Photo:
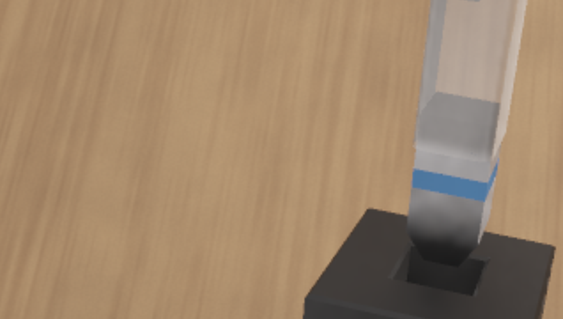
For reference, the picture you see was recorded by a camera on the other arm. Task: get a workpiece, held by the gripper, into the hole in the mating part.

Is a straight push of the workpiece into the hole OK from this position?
Yes. It's lined up and straight, so slide it straight in.
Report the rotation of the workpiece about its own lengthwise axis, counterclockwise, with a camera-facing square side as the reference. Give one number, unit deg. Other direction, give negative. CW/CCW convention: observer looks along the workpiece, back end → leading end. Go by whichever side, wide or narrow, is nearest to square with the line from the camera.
-8
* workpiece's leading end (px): [444, 256]
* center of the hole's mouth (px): [440, 267]
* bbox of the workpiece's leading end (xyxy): [423, 245, 464, 267]
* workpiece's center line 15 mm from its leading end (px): [463, 117]
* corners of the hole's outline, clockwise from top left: [411, 242], [486, 258], [472, 294], [392, 277]
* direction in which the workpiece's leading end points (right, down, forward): [-0.13, 0.90, 0.41]
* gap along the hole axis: 1.2 mm
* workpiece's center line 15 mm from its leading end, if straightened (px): [463, 117]
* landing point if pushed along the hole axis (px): [442, 266]
